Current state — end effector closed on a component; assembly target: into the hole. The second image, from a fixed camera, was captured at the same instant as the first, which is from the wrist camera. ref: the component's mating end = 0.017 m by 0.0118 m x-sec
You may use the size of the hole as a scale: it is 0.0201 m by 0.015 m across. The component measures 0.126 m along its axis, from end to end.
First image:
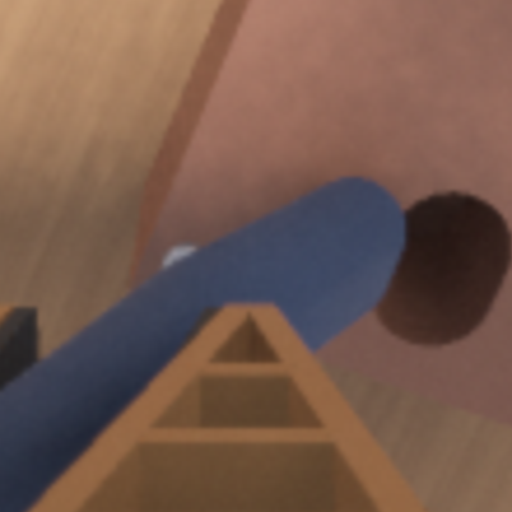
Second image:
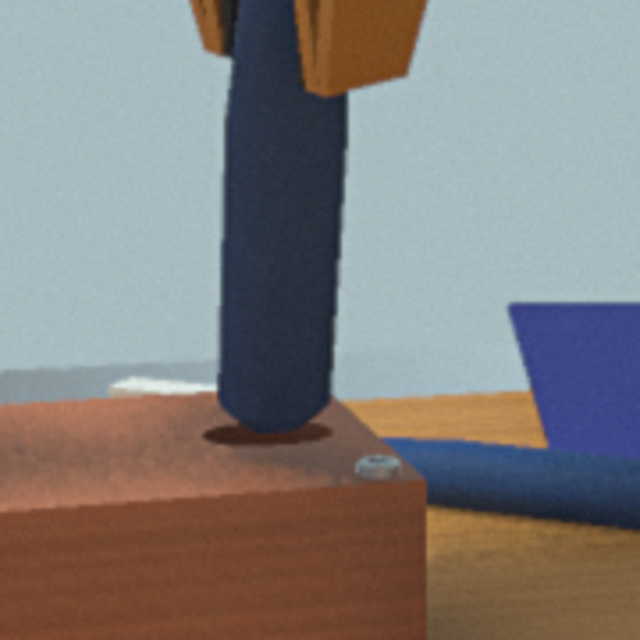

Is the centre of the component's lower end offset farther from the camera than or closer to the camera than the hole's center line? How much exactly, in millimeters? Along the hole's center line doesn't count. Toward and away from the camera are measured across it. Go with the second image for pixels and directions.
Closer, 11.7 mm
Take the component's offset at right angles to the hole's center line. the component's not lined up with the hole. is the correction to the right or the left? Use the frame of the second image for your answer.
to the left
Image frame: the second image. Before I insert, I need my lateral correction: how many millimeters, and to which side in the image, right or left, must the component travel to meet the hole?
0.9 mm, left
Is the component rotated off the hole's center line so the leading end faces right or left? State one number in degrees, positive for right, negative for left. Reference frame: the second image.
-3
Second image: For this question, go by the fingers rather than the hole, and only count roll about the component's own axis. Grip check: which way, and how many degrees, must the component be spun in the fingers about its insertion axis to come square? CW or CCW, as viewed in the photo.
CCW 24°
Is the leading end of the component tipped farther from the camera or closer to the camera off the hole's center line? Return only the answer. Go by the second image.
Farther
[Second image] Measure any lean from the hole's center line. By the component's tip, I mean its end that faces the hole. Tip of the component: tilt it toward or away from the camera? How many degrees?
Toward, 23°
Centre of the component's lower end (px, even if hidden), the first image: [358, 241]
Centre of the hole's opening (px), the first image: [441, 270]
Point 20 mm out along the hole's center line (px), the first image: [457, 341]
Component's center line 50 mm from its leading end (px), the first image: [188, 347]
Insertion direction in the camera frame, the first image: [-0.12, -0.26, 0.96]
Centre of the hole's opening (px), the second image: [268, 433]
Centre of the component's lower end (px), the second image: [273, 418]
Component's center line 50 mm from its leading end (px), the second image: [287, 119]
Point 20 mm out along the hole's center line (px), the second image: [264, 304]
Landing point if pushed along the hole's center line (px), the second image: [274, 452]
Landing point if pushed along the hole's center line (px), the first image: [356, 225]
